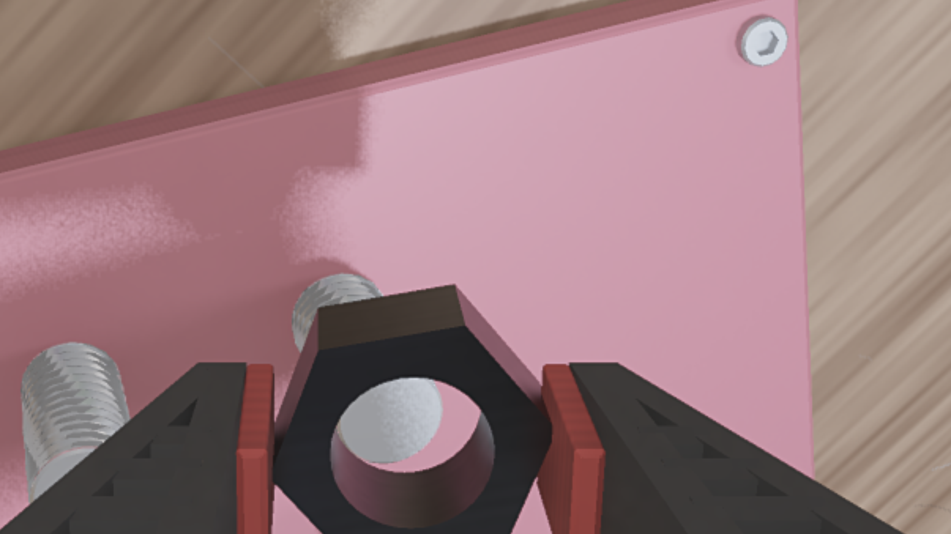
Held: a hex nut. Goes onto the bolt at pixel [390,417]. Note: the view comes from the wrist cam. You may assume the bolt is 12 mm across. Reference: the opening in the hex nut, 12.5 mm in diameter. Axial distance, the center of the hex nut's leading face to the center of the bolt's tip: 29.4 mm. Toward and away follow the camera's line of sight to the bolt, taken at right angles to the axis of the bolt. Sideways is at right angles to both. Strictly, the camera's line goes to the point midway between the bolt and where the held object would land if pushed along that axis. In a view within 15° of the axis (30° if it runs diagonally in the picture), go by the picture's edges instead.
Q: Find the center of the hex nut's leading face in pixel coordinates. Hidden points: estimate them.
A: (405, 403)
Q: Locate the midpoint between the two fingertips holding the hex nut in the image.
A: (406, 424)
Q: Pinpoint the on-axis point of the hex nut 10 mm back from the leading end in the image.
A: (412, 453)
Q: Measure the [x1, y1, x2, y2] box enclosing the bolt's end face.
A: [337, 369, 443, 465]
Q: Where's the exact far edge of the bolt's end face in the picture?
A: (412, 457)
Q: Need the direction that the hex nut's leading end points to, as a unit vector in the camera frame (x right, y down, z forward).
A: [0.00, -0.32, 0.95]
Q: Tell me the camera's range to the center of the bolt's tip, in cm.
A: 16.3 cm
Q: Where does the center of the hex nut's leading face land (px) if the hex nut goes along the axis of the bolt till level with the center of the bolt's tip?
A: (329, 264)
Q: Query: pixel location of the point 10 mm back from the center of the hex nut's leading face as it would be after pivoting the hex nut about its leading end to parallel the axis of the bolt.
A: (438, 464)
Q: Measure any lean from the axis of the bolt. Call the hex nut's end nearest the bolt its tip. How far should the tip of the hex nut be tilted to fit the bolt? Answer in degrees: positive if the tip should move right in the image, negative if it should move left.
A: -8°
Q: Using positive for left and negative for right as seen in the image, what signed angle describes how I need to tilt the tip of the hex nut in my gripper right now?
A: 8°
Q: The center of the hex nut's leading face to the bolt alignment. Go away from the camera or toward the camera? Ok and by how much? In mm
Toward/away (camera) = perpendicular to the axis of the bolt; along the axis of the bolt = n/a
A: away, 19 mm
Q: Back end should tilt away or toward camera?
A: away
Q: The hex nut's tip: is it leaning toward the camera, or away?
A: away
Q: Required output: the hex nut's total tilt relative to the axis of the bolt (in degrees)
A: 13°
